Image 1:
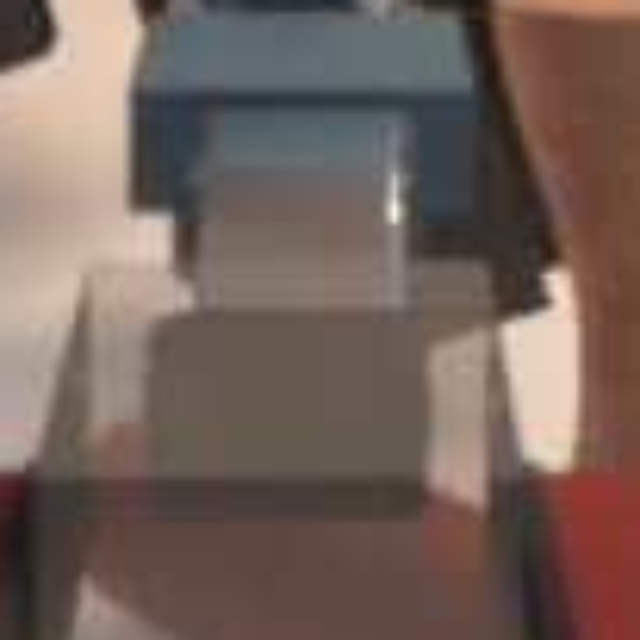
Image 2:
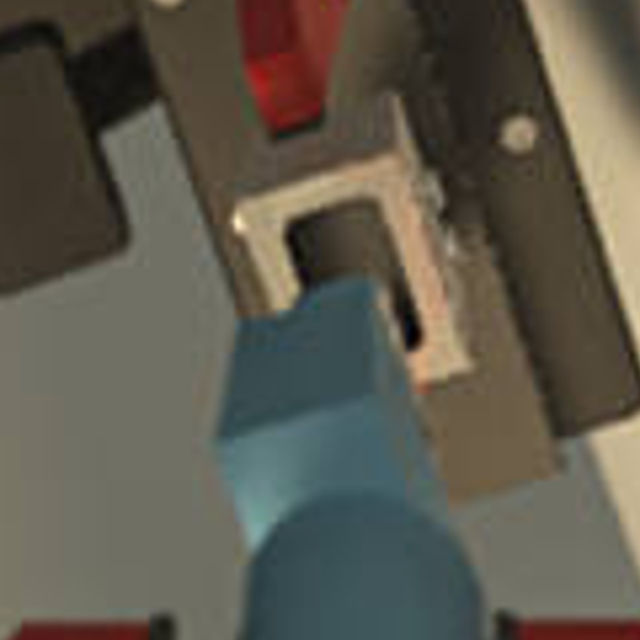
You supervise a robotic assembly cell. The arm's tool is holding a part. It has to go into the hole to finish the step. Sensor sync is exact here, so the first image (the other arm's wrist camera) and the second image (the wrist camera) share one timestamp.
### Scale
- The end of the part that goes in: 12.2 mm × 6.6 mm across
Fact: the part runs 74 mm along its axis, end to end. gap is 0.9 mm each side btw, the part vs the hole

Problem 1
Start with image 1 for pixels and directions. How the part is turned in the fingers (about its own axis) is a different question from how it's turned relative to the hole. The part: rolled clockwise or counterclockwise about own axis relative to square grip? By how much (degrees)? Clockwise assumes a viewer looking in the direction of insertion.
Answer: Counterclockwise, 18°
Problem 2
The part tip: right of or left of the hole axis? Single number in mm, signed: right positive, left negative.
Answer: 0
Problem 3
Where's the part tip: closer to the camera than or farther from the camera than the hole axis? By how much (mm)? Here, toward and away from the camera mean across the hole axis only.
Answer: Farther, 1 mm
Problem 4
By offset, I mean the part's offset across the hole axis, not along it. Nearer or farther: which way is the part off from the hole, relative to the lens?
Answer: Farther
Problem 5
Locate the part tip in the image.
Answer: (297, 271)
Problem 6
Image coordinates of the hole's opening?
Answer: (288, 393)
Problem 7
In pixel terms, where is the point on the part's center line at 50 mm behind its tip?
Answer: (303, 38)
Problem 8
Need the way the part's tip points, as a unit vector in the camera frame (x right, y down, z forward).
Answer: [0.00, 0.18, -0.98]
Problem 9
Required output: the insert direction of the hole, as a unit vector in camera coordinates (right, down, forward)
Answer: [0.00, 0.19, -0.98]
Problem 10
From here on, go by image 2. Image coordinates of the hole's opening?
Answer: (353, 285)
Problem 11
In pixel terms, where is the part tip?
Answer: (362, 359)
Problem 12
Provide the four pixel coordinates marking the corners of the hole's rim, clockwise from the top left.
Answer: (279, 223), (374, 192), (427, 346), (333, 376)
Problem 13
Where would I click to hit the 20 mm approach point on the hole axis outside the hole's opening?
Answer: (351, 366)
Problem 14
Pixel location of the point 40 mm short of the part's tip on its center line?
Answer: (364, 604)
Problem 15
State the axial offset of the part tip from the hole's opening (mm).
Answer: 18 mm
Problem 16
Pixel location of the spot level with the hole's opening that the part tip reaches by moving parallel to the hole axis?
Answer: (363, 284)
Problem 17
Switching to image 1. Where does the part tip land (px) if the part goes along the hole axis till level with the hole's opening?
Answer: (292, 407)
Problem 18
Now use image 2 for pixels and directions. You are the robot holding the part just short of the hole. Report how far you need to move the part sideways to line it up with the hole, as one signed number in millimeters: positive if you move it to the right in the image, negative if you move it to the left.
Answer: -1 mm
